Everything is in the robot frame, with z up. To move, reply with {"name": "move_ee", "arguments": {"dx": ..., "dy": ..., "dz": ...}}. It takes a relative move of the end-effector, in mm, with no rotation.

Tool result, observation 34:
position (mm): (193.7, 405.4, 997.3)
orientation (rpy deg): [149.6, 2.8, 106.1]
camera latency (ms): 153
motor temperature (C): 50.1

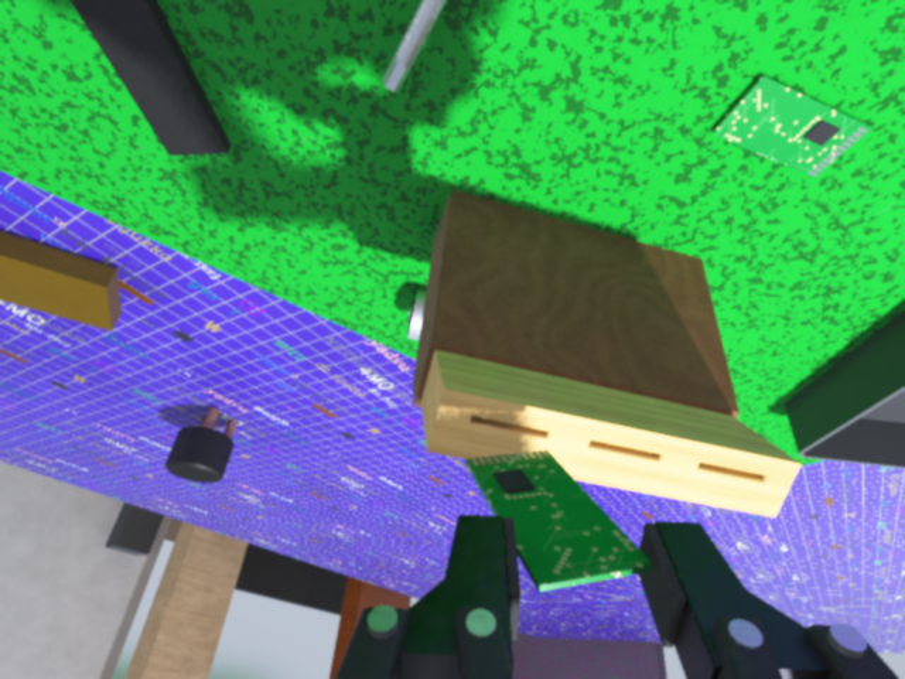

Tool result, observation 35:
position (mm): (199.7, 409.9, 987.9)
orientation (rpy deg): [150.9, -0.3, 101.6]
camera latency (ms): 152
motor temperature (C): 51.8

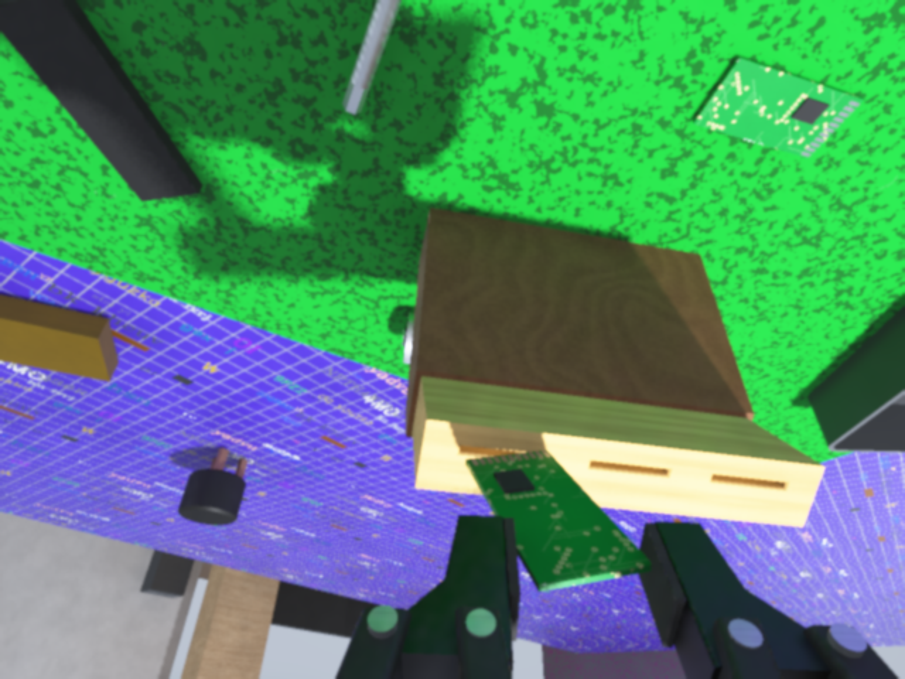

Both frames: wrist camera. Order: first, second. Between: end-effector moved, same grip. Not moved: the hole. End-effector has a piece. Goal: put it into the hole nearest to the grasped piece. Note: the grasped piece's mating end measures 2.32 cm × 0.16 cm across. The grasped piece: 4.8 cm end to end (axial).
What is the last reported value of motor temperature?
51.8 C
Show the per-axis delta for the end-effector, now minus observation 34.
(6.0, 4.5, -9.4)
